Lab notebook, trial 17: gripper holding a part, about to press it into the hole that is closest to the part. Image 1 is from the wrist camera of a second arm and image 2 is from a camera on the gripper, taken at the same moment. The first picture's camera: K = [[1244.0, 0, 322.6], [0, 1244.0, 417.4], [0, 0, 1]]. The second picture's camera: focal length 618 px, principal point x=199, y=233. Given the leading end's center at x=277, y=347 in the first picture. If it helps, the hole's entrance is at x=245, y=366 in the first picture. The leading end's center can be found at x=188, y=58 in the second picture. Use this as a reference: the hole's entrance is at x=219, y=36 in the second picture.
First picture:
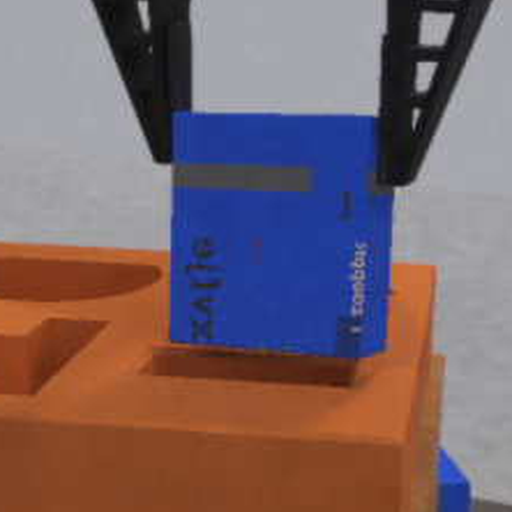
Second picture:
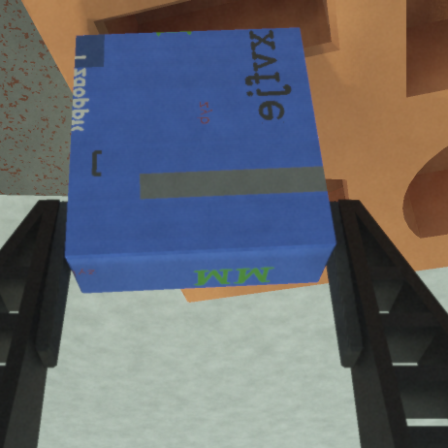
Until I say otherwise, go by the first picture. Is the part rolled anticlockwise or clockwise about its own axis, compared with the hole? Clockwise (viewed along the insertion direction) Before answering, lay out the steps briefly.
Across its leading end, its midline runs from x=186, y=339 to x=373, y=356
Matched to the hole, that would run from x=176, y=341 to x=379, y=353
So it's rolled about 15° clockwise
Final answer: clockwise

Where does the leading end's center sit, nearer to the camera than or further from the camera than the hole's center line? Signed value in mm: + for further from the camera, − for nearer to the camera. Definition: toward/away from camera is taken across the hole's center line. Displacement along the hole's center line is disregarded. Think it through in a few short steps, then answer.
The first picture: leading end at x=277, y=347, hole at x=245, y=366
The second picture: leading end at x=188, y=58, hole at x=219, y=36
Let g be the gap along the axis, d the offset away from the first picture's camera, and s the offset to the right in the first picture
s ≈ 6.2 mm
In the first picture it looks 3.7 mm out along the axis: 0.95 g + 0.31 d = 3.7
In the second picture it looks 3.8 mm out along the axis: 0.58 g + 0.76 d + 0.3 s = 3.8
Solving: g = 4.1 mm, d = -0.6 mm
Final answer: -0.6

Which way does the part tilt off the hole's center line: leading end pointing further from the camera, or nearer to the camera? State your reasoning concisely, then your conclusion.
If it were straight, the part would be seen about 73° from end-on
It's seen about 83° from end-on
Its tail end leans 83 - 73 = 10° further from the camera, so its leading end points nearer to the camera
Final answer: nearer

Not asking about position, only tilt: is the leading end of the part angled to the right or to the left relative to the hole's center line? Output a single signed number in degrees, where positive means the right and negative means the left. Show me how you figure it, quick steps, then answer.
Leading end at x=277, y=347
30 mm back along its center line: x=282, y=191
If it were straight, that would be at x=278, y=193
The difference has a component of 4.5 px to the right
At about 5.29 px/mm, that's 4.5 / 5.29 = 0.9 mm
Its tail end leans asin(0.9 / 30) = 2° that way, so its leading end points to the left
Final answer: -2

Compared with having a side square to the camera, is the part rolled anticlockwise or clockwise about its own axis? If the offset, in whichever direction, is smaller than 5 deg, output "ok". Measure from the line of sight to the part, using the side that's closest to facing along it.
clockwise
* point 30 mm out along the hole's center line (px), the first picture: x=245, y=214
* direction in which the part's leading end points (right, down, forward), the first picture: [-0.04, 0.98, 0.17]
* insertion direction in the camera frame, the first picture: [-0.02, 0.94, 0.35]
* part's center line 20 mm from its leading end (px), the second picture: x=193, y=145
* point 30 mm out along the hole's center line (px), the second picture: x=223, y=148
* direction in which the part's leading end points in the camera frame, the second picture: [-0.05, -0.89, 0.45]
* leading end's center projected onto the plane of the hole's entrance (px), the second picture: x=188, y=45
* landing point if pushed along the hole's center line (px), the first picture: x=276, y=367

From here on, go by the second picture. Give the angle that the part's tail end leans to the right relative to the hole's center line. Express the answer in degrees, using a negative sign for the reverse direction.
3

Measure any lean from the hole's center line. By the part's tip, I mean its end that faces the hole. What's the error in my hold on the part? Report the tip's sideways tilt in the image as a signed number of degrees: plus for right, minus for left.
-3°
